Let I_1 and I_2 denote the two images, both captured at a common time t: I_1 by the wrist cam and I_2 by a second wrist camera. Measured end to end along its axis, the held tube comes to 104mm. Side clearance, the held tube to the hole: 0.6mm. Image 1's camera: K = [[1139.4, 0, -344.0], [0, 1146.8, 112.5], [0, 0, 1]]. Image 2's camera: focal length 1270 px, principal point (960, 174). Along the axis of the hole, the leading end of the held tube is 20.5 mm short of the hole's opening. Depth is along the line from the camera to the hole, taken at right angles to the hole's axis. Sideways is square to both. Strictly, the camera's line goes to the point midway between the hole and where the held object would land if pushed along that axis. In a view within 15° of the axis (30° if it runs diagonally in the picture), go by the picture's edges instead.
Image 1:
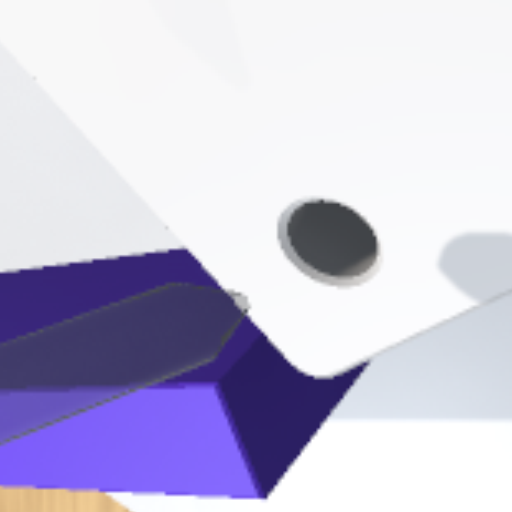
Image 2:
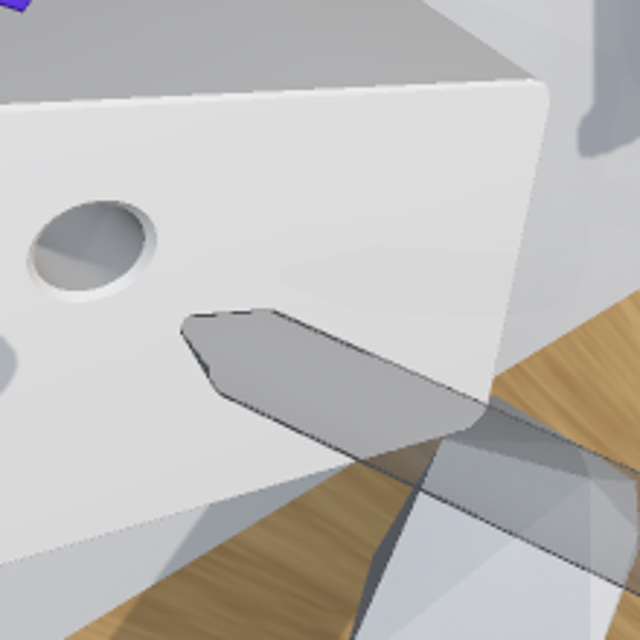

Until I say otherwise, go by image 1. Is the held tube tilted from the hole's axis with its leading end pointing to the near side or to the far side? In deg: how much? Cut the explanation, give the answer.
near side, 3°

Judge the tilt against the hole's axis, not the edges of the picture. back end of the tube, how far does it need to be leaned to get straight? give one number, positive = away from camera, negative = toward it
-3°
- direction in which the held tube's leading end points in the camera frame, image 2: [-0.91, -0.30, 0.30]
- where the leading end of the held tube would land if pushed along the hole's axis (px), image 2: (113, 241)
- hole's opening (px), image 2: (94, 251)
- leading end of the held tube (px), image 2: (190, 325)
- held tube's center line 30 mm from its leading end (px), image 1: (59, 371)
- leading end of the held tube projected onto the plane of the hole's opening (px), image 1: (312, 234)
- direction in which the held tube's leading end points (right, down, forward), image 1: [0.91, -0.22, 0.36]
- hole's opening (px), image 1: (328, 242)
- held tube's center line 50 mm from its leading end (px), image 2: (550, 491)
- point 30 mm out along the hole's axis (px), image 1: (221, 347)

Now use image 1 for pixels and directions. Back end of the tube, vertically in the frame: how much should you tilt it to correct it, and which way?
16°, down

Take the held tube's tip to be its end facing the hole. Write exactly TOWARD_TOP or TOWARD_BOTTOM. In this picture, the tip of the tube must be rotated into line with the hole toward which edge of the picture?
TOWARD_TOP

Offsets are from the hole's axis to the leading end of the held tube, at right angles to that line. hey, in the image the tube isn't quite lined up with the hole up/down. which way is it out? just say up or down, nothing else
up
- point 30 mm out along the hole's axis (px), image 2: (209, 380)
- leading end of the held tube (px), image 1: (240, 302)

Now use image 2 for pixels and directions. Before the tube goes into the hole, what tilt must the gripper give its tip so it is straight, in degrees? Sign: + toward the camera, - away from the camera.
-4°
